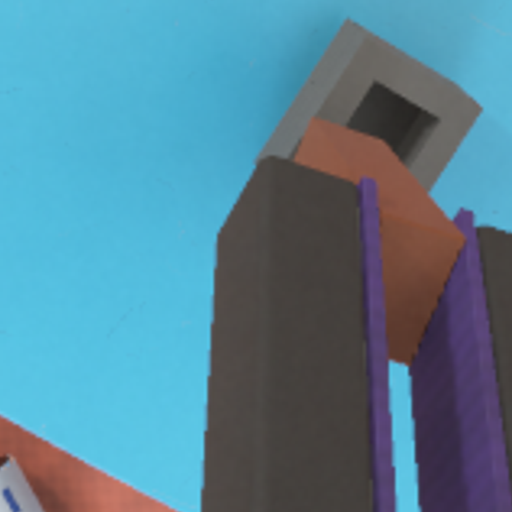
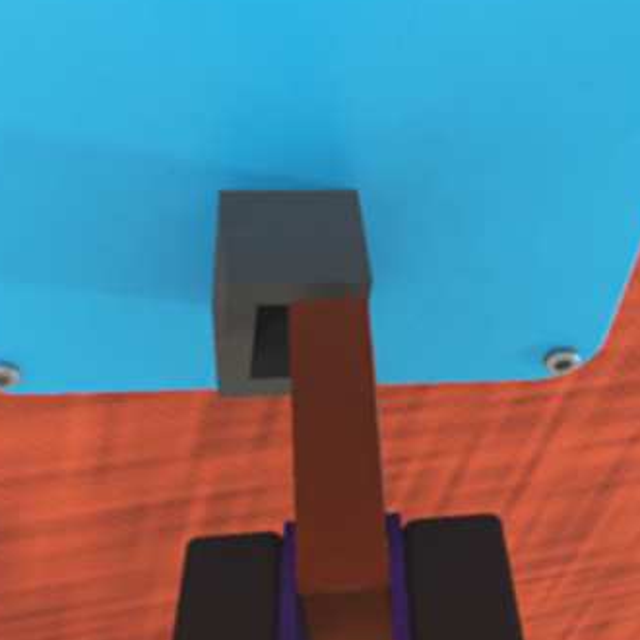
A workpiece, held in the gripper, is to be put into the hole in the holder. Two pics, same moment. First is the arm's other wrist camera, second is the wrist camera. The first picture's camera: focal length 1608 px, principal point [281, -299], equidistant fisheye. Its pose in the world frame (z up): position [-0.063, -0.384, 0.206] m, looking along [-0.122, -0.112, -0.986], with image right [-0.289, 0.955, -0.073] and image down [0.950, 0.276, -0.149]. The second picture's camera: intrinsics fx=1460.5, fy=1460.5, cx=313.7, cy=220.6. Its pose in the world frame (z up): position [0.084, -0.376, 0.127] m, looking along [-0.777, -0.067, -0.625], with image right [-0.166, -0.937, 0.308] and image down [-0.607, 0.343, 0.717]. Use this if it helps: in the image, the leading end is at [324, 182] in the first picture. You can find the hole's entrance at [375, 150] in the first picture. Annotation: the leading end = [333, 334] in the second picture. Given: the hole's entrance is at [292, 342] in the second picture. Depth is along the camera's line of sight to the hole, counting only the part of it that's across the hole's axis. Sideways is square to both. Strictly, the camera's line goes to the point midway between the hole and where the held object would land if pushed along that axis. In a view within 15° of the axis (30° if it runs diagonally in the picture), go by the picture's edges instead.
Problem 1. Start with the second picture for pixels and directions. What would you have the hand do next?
Tilt the workpiece's rear end 4 deg to the right, pivoting on its leading end. Twist it 11 deg clockwise, as seen from its rear end. Move the workpiece 4.3 mm to the left and 4.4 mm further from the camera. Then guide it straight in.

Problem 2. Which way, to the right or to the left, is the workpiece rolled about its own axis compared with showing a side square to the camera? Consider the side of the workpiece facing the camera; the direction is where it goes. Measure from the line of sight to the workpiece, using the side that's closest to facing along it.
left
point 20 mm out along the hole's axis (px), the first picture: [410, 202]
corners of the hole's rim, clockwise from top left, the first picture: [374, 79], [441, 119], [375, 220], [308, 181]
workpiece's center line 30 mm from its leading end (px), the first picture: [391, 284]
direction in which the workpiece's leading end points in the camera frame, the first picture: [-0.16, 0.00, 0.99]
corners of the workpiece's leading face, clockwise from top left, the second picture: [288, 299], [367, 292], [376, 367], [301, 373]
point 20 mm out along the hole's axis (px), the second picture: [311, 507]
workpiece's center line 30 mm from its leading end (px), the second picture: [348, 604]
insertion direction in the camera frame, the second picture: [-0.10, -0.74, 0.67]
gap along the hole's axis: 3.0 mm
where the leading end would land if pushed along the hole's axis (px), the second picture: [330, 311]
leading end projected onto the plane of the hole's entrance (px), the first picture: [320, 174]
